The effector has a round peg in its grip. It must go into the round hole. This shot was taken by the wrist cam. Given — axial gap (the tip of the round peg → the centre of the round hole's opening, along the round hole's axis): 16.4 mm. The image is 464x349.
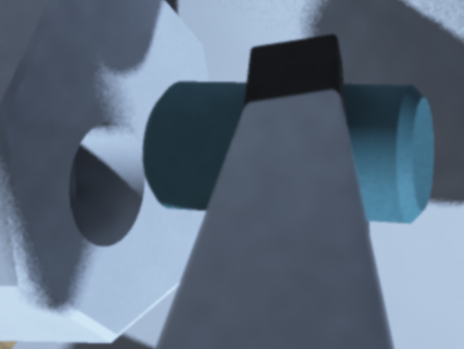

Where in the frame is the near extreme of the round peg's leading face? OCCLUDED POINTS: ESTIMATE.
(142, 144)

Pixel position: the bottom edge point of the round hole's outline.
(108, 246)

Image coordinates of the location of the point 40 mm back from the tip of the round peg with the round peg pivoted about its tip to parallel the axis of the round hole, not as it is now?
(380, 126)

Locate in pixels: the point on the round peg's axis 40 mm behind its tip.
(388, 151)

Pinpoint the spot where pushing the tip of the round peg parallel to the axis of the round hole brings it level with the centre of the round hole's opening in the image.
(91, 149)

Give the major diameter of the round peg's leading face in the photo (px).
104 px

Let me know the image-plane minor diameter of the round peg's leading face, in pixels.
47 px

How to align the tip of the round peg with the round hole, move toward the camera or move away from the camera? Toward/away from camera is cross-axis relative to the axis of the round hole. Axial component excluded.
Away

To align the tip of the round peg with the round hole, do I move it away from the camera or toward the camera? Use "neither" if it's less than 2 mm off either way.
Away

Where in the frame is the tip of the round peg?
(167, 143)

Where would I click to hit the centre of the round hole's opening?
(109, 182)

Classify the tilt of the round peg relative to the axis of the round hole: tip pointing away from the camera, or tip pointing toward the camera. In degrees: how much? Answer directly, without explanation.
Toward, 6°

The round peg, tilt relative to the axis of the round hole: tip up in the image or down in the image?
Up

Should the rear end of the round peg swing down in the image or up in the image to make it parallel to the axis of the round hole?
Up

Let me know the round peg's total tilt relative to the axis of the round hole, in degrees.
8°
